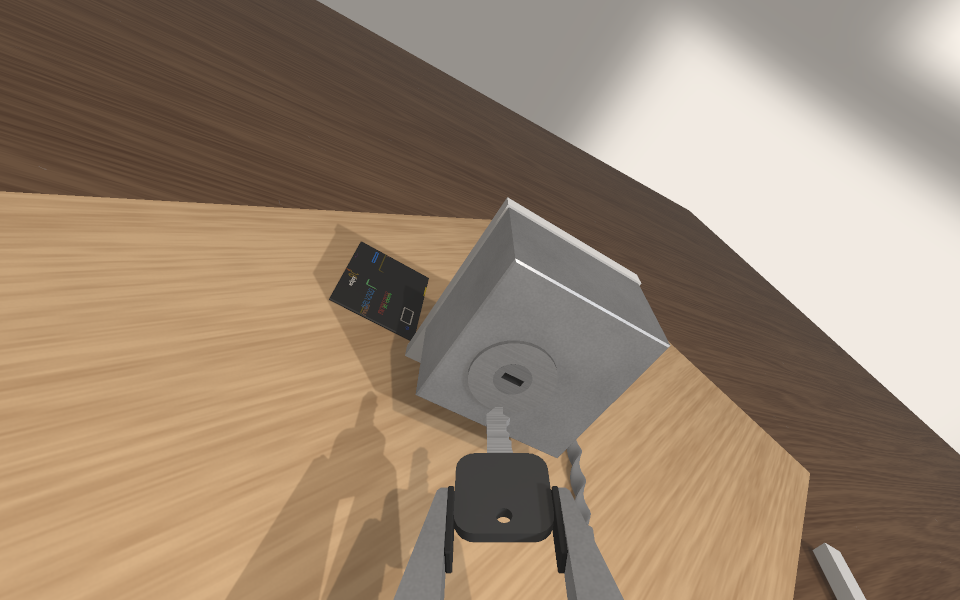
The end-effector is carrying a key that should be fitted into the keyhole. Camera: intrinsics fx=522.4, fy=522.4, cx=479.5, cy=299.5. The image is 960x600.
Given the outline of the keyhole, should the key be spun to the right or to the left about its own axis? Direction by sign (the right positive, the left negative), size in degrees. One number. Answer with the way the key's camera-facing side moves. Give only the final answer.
+32
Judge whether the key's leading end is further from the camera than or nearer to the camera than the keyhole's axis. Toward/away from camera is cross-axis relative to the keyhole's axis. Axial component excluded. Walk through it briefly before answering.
Leading end at [498, 410], keyhole at [512, 379]
Gap along the axis ≈ 21.6 mm
Pushed straight in, it lands at [496, 364]
Its miss has a component of 15.7 px nearer to the camera
Scale that way ≈ 2.29 px/mm
Offset = 15.7 / 2.29 = 6.9 mm
=> Nearer
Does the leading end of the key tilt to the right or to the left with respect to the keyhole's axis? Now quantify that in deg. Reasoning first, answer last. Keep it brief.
Leading end at [498, 410]
30 mm back along its center line: [502, 493]
If it were straight, that would be at [502, 493]
The difference has a component of 0.0 px to the left
At about 3.97 px/mm, that's 0.0 / 3.97 = 0.0 mm
Its tail end leans asin(0.0 / 30) = 0° that way
=> 0°
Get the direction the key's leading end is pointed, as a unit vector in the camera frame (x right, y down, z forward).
[0.00, -0.52, 0.85]
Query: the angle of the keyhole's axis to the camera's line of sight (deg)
40°
